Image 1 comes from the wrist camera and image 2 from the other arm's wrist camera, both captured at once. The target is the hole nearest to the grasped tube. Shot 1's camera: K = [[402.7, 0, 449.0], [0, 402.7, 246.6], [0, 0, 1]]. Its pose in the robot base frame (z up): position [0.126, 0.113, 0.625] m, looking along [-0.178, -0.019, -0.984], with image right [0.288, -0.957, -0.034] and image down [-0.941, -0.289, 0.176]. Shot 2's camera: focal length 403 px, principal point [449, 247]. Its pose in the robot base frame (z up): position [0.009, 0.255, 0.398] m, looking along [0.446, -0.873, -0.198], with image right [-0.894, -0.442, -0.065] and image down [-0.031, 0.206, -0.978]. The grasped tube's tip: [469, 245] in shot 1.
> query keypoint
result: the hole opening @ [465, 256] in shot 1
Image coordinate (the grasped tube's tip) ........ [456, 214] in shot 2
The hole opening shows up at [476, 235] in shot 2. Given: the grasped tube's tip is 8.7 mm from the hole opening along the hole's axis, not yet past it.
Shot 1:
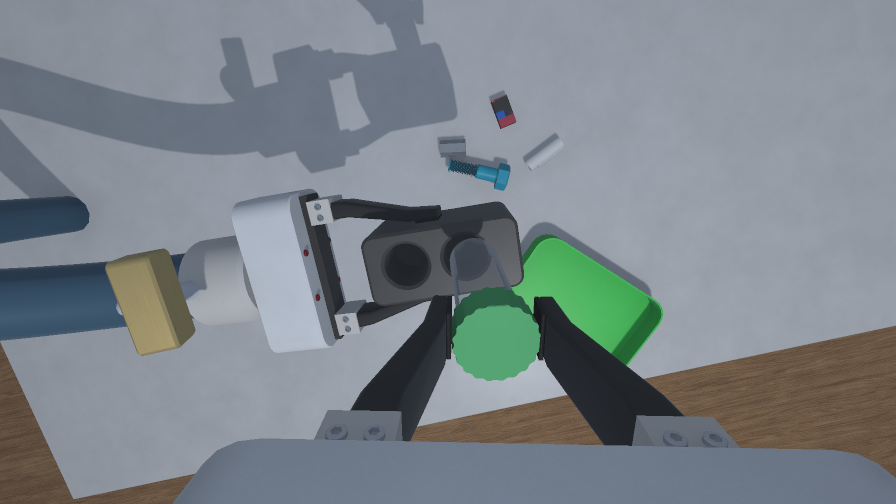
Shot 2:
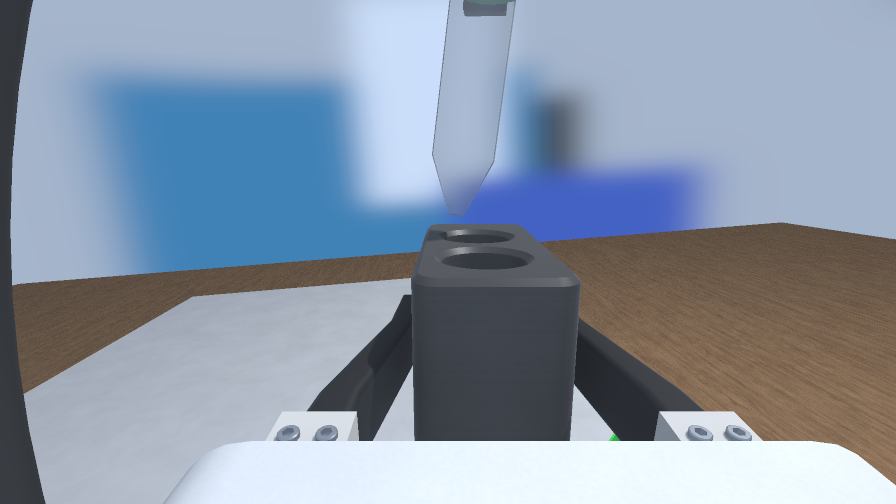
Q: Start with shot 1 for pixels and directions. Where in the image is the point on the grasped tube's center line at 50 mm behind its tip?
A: [478, 279]

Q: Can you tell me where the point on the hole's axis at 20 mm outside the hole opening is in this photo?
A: [465, 265]

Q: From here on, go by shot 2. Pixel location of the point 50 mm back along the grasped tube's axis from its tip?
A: [470, 96]

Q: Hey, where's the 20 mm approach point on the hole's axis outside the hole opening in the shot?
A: [477, 189]

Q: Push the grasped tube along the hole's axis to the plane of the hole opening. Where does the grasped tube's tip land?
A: [456, 234]

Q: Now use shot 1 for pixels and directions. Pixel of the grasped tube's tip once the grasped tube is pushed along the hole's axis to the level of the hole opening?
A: [469, 242]

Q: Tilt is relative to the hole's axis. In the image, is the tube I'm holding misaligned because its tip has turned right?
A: No

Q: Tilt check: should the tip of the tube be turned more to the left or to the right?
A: right

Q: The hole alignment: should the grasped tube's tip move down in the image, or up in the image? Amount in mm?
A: Down, 9.3 mm

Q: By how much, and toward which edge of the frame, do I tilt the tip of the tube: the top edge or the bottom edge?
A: 6° toward the bottom edge

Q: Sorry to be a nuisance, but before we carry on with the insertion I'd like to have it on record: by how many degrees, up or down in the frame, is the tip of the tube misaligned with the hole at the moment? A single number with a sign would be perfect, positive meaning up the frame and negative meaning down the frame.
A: +6°

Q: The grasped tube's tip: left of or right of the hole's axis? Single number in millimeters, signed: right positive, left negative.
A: 2.1

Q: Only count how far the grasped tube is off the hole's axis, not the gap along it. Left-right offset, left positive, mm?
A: -2.1 mm
